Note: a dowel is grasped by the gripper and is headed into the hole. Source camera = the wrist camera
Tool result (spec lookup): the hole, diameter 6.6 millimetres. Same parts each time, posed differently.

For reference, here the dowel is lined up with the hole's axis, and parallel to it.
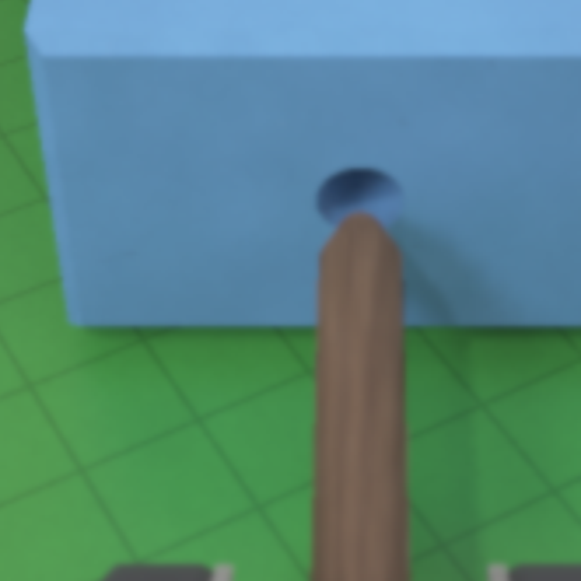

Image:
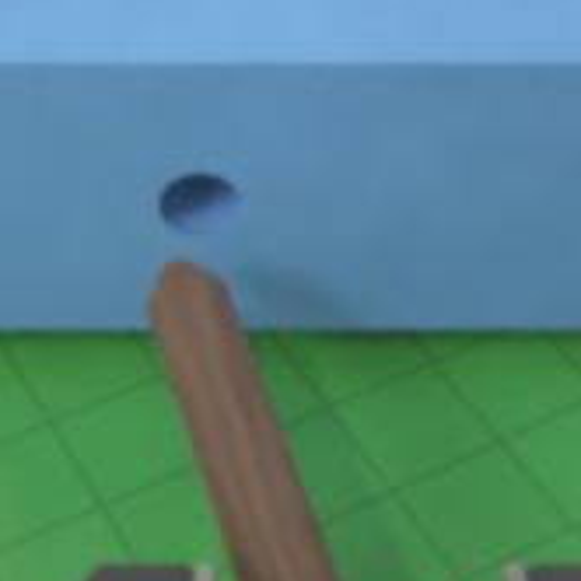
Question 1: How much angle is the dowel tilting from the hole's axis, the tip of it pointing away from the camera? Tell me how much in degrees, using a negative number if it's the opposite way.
7

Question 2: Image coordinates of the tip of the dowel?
(177, 273)

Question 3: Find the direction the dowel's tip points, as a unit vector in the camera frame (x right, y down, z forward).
[-0.29, -0.57, 0.77]

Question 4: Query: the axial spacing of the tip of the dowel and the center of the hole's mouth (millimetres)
7 mm

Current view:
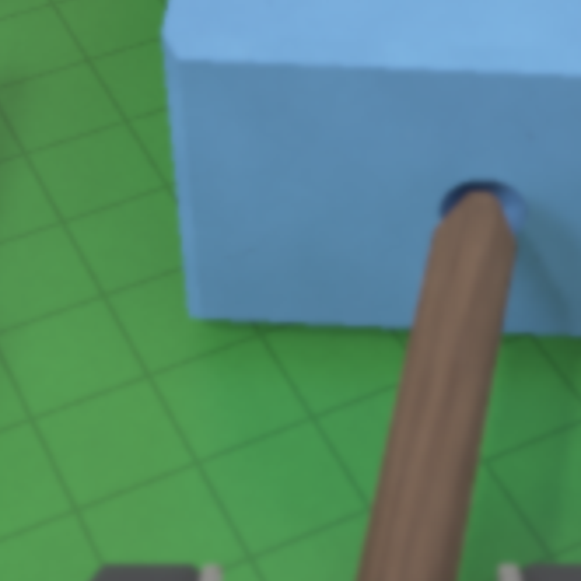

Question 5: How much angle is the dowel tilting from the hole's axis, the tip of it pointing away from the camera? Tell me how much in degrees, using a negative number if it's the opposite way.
-3

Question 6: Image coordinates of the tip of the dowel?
(481, 206)

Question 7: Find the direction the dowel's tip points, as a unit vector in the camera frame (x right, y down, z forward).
[0.19, -0.72, 0.67]

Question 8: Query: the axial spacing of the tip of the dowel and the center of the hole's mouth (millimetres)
4 mm

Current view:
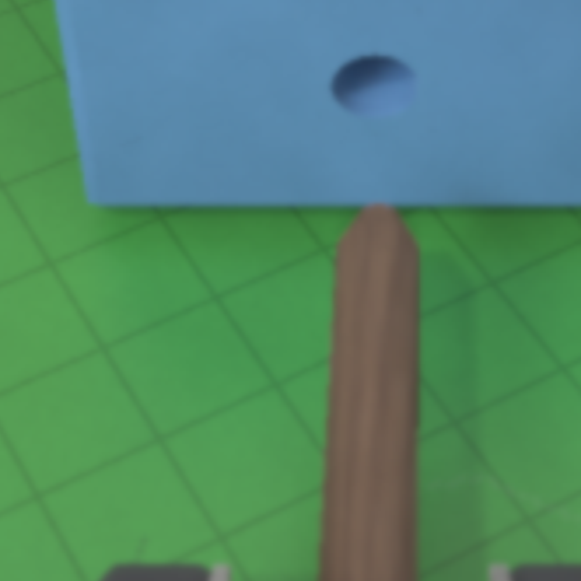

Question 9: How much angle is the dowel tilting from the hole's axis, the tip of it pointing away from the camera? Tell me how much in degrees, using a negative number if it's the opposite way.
4

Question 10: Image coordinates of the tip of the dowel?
(379, 217)

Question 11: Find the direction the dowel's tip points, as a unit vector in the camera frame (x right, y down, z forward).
[0.03, -0.69, 0.72]

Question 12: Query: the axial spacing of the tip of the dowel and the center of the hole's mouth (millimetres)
10 mm

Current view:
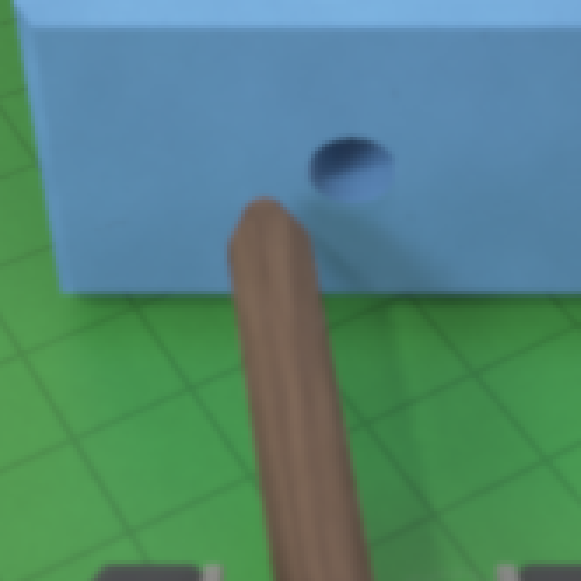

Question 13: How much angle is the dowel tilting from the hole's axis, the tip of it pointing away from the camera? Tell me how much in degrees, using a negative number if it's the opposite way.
-1

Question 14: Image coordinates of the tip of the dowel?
(263, 210)

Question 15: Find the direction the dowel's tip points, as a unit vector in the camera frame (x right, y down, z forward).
[-0.15, -0.70, 0.69]

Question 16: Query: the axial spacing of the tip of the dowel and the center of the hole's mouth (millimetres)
4 mm

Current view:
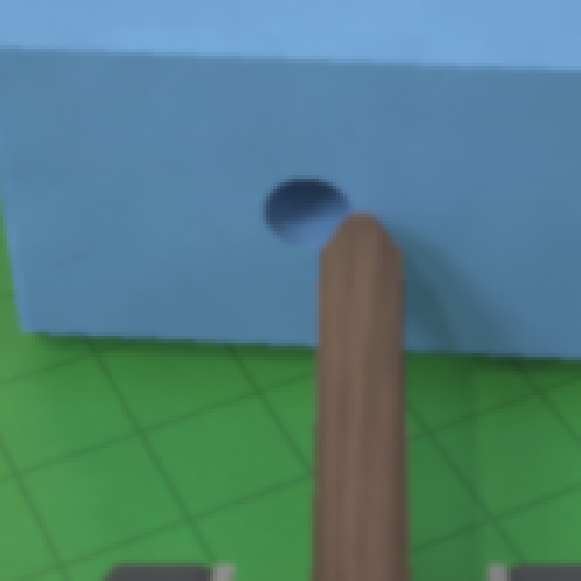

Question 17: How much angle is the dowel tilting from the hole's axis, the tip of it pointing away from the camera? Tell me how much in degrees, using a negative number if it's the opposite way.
-4

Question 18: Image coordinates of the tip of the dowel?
(360, 226)

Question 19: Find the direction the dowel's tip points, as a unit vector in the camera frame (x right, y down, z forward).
[0.00, -0.67, 0.74]

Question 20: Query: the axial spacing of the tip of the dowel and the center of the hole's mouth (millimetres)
1 mm

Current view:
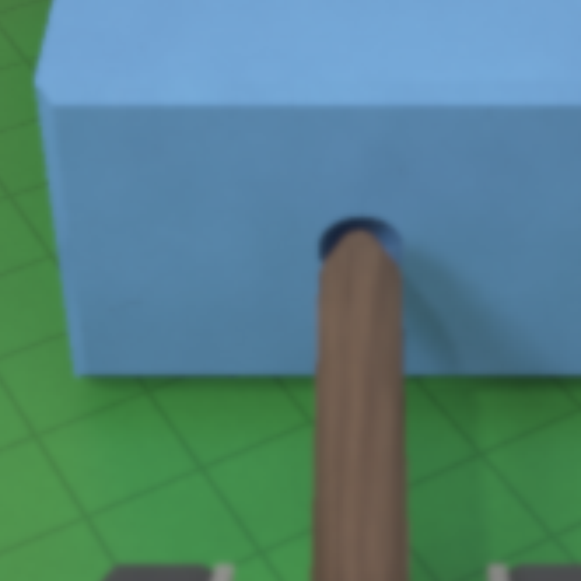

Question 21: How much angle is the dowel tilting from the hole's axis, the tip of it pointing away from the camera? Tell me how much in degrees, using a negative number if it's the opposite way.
0

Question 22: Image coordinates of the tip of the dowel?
(359, 246)

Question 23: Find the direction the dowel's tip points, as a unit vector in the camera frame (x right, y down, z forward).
[0.00, -0.63, 0.78]

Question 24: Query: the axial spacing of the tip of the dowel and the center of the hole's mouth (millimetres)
3 mm

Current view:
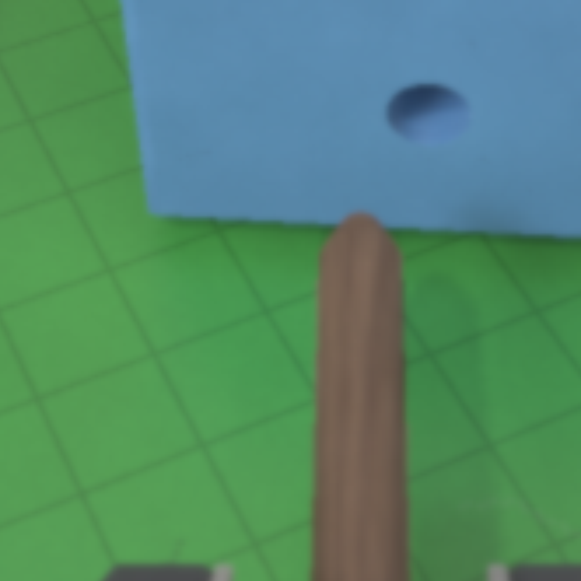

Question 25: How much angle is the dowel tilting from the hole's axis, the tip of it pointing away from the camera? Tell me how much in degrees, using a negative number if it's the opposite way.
5

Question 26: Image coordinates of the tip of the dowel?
(360, 226)

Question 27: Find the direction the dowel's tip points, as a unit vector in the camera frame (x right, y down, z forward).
[0.00, -0.67, 0.74]

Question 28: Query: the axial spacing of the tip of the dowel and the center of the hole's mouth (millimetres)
12 mm
